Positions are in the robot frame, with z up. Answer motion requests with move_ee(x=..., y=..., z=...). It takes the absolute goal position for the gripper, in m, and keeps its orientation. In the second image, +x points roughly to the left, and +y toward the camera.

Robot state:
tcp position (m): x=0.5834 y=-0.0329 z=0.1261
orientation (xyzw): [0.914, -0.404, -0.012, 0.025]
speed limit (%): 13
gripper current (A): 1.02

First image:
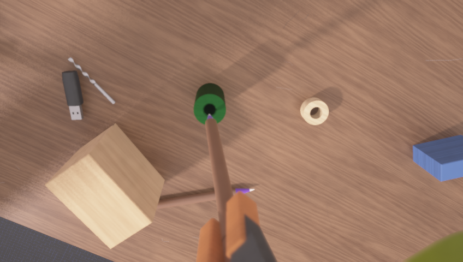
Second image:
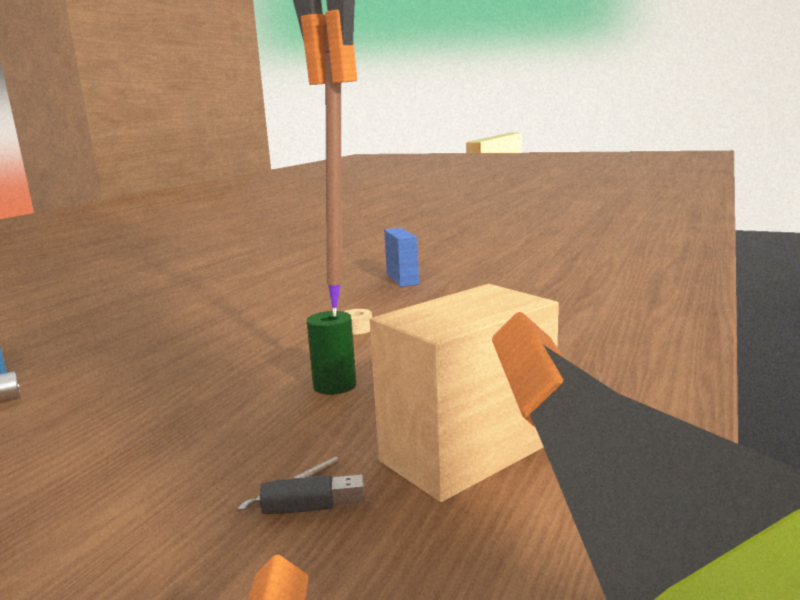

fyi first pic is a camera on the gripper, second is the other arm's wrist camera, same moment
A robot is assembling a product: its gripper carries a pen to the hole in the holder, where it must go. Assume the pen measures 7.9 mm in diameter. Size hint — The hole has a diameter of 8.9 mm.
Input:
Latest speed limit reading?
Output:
13%
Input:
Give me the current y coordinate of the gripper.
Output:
-0.0329 m
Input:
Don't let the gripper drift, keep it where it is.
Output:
move_ee(x=0.5834, y=-0.0329, z=0.1261)
